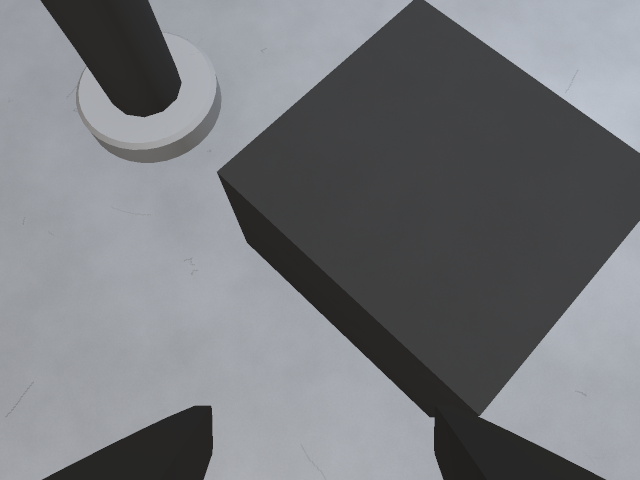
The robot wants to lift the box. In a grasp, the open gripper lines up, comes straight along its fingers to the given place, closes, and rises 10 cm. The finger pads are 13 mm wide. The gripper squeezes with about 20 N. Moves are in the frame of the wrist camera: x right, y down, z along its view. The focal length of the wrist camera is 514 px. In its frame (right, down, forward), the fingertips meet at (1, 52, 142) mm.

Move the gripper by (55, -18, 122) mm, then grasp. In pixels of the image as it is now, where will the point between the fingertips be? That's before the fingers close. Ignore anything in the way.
(429, 305)

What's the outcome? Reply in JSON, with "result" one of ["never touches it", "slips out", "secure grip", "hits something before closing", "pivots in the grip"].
{"result": "hits something before closing"}

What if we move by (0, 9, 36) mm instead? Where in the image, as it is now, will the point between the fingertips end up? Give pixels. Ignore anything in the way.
(322, 416)
